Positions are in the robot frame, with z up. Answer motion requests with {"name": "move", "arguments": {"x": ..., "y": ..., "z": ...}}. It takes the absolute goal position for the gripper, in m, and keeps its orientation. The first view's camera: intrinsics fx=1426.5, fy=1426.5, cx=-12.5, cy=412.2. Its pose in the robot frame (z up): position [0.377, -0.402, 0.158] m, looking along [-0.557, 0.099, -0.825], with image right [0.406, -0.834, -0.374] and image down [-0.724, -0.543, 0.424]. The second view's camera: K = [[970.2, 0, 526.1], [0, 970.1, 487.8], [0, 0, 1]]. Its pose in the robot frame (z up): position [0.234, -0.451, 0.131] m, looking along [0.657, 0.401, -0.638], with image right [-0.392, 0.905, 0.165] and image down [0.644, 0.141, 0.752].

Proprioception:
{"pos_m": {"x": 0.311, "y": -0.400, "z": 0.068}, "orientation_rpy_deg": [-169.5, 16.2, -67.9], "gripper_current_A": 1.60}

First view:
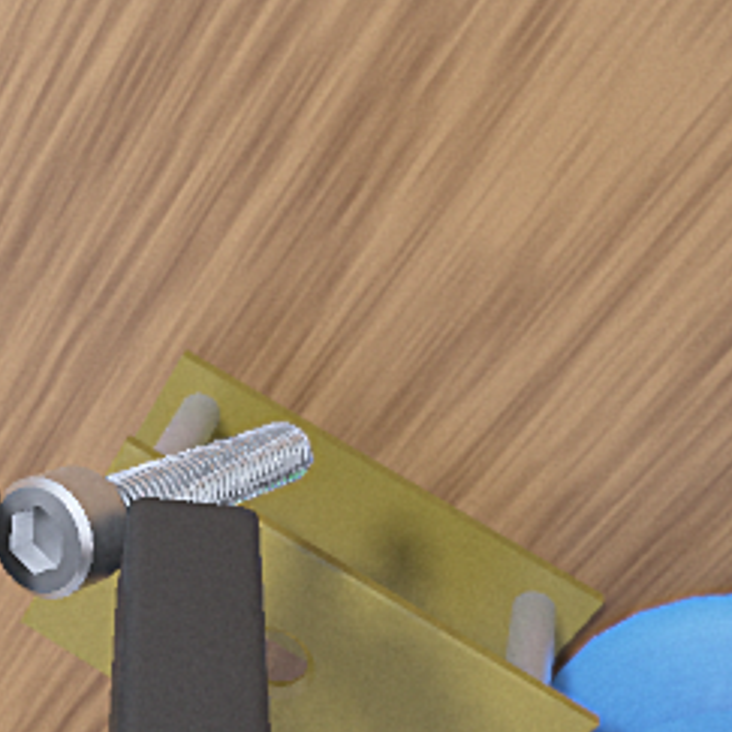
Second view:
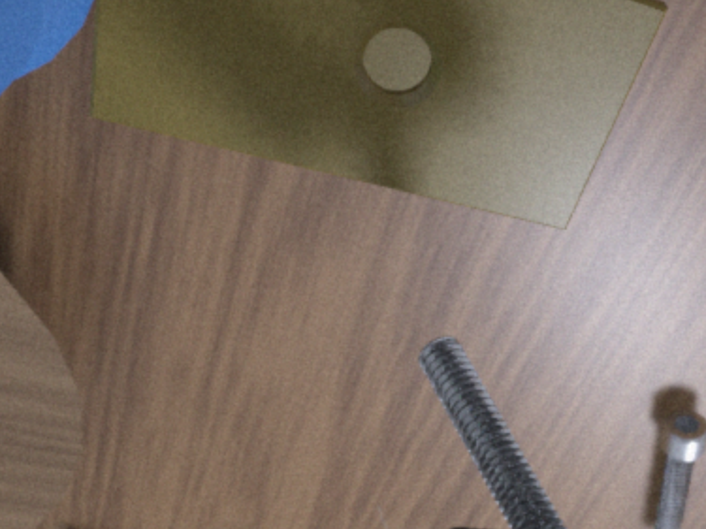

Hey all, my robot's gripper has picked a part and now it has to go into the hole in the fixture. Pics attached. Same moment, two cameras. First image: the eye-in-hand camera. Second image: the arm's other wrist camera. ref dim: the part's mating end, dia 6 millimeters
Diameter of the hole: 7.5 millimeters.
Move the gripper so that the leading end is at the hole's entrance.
{"name": "move", "arguments": {"x": 0.282, "y": -0.414, "z": 0.058}}
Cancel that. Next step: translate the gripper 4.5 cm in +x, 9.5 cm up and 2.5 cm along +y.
{"name": "move", "arguments": {"x": 0.356, "y": -0.375, "z": 0.163}}
